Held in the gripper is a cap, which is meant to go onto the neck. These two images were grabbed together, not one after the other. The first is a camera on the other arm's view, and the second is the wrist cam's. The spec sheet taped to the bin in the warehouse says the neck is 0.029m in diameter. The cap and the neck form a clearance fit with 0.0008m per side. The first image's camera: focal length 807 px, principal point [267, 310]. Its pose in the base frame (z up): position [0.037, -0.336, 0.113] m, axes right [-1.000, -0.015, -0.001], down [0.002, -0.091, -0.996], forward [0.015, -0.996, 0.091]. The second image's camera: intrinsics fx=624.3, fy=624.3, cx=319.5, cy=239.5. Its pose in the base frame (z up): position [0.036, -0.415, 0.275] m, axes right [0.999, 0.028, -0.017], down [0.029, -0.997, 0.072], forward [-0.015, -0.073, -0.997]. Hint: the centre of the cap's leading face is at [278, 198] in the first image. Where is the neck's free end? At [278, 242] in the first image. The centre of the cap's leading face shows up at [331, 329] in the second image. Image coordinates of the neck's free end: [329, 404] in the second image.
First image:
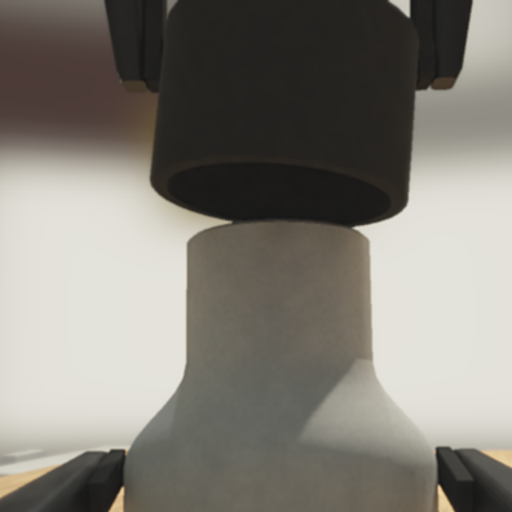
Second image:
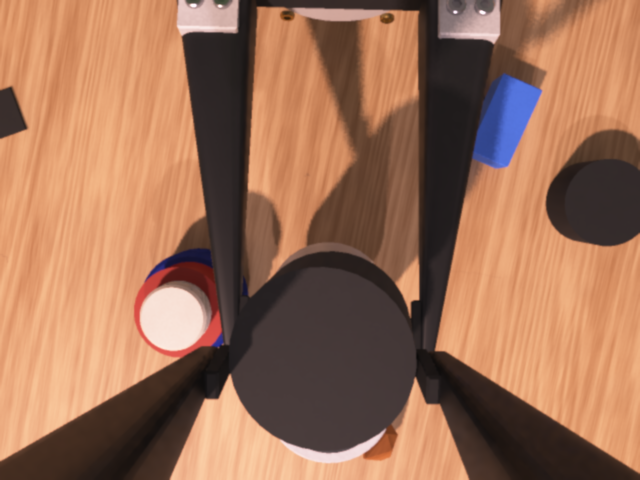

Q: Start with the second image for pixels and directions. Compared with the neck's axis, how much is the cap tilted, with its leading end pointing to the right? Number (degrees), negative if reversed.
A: 5
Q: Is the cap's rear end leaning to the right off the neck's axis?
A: no
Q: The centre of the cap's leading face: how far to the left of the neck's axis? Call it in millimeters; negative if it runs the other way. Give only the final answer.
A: -0.7
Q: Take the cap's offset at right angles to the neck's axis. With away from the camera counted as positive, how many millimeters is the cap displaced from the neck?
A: -18.0 mm
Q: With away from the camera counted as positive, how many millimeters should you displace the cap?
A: 18.0 mm
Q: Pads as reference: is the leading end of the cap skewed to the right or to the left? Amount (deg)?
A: right, 5 deg
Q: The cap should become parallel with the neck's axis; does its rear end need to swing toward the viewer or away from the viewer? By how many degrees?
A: away, 1 deg
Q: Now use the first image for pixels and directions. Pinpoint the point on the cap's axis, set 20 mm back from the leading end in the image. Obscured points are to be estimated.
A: [290, 59]
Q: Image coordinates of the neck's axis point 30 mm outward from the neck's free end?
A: [276, 63]
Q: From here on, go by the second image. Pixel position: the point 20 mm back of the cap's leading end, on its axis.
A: [322, 356]
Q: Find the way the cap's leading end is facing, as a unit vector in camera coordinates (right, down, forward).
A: [0.10, -0.11, 0.99]
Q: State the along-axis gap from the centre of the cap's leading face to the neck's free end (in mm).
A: 1.8 mm
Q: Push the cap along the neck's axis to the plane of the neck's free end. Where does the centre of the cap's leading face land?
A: [331, 327]
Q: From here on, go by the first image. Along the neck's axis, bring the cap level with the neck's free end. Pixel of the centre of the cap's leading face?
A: [278, 211]
